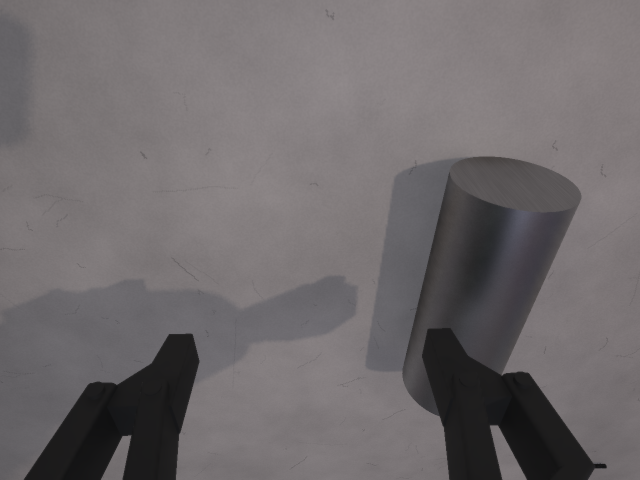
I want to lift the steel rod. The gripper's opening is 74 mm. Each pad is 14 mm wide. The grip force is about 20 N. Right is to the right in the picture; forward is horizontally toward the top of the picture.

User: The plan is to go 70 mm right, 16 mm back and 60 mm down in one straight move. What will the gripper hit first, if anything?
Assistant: The steel rod
